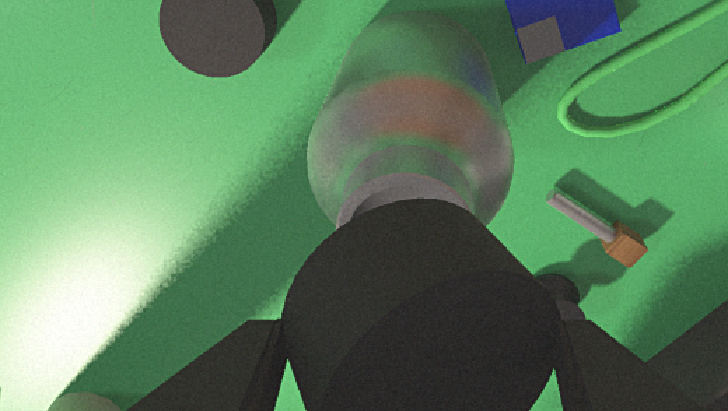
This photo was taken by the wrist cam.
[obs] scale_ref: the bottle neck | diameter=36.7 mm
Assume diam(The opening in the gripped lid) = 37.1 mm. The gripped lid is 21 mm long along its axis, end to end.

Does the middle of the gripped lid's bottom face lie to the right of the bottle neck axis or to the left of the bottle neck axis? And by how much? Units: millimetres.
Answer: Left, 1.2 mm
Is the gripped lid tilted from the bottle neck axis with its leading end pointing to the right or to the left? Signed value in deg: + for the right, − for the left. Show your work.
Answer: Leading end at (395, 298)
20 mm back along its center line: (446, 380)
If it were straight, that would be at (387, 387)
The difference has a component of 58.8 px to the right
At about 6.74 px/mm, that's 58.8 / 6.74 = 8.7 mm
Its tail end leans asin(8.7 / 20) = 26° that way, so its leading end points to the left
=> -26
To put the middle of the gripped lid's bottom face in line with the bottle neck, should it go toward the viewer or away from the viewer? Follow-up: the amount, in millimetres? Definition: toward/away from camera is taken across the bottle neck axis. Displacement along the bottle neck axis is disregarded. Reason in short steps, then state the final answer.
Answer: Leading end at (395, 298), bottle neck at (405, 236)
Gap along the axis ≈ 47.0 mm
Pushed straight on, it lands at (405, 174)
Its miss has a component of 62.0 px toward the viewer
Scale that way ≈ 3.4 px/mm
Offset = 62.0 / 3.4 = 18.2 mm
=> Away, 18.2 mm
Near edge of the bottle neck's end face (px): (410, 176)
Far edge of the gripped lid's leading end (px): (389, 383)
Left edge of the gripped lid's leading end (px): (280, 326)
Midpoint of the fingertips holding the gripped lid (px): (419, 336)
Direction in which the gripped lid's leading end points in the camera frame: [-0.44, -0.39, 0.81]
